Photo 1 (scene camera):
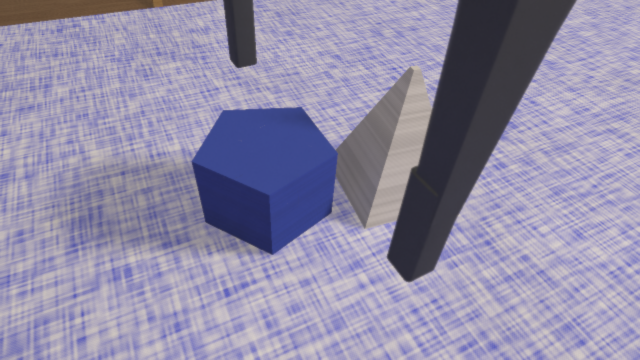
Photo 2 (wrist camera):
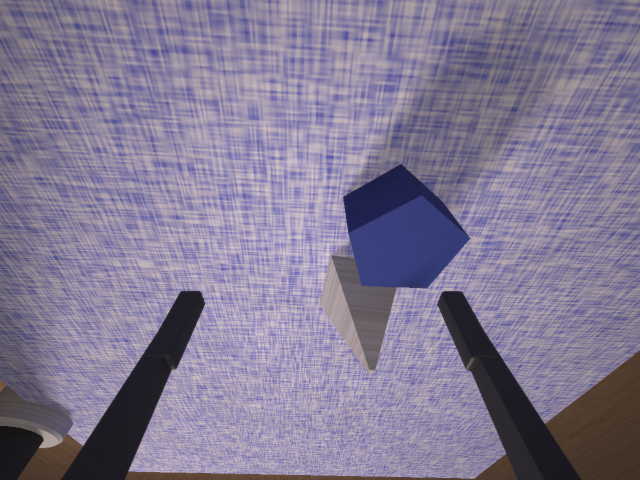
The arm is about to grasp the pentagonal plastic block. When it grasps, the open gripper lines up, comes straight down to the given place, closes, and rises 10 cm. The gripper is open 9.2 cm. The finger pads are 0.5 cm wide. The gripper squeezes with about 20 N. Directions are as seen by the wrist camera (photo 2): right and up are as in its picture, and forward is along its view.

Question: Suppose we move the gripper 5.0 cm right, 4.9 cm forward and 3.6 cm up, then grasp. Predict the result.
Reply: It's held firmly, and lifts cleanly.

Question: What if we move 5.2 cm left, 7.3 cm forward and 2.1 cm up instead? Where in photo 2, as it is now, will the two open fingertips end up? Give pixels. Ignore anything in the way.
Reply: (171, 242) and (311, 242)

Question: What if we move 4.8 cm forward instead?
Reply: (240, 279) and (402, 279)

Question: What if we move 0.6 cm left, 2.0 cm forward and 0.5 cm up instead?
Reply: (207, 278) and (406, 279)
